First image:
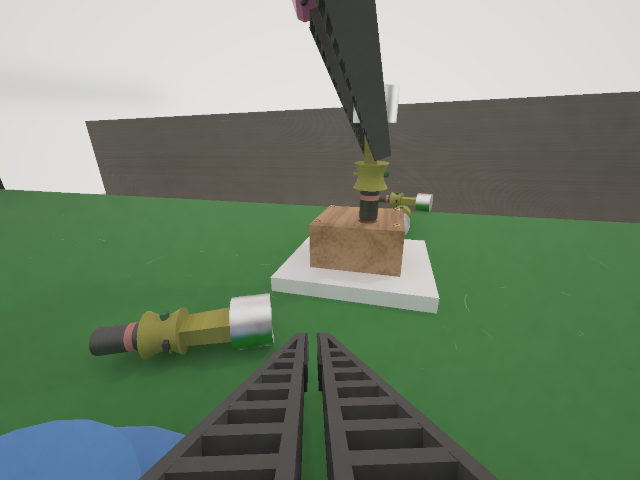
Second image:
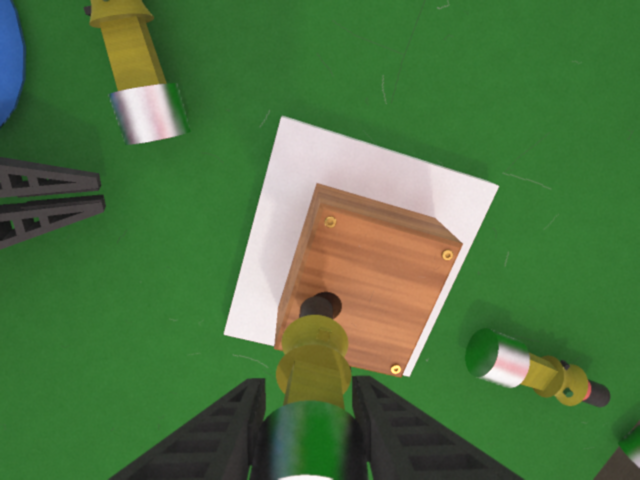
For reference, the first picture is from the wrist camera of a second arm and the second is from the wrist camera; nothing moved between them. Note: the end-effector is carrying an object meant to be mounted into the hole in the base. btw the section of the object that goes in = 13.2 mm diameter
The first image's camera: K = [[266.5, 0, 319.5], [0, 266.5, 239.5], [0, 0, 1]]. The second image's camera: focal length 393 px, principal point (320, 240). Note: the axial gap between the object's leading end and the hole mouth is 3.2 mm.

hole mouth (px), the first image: (367, 220)
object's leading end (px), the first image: (368, 218)
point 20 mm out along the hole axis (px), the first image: (368, 193)
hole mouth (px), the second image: (325, 306)
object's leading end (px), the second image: (316, 310)
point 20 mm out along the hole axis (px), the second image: (328, 335)
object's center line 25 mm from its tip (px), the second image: (314, 348)
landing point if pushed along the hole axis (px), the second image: (316, 306)
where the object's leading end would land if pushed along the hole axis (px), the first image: (367, 222)

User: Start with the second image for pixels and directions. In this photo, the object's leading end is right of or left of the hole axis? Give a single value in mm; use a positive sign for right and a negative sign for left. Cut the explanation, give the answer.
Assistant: -3.7

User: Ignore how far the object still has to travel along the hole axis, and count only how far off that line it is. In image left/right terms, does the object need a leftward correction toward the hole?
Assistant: No

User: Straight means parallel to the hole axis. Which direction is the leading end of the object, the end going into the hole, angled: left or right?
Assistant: right

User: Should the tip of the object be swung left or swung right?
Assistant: It should be swung left.
